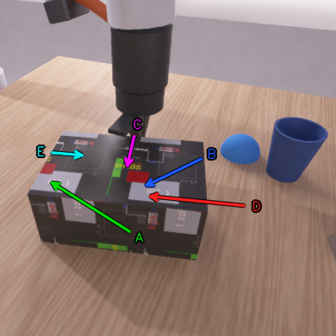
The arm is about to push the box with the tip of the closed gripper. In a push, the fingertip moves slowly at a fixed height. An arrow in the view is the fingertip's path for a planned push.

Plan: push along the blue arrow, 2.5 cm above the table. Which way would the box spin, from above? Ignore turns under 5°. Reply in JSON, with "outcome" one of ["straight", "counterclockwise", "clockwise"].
{"outcome": "clockwise"}
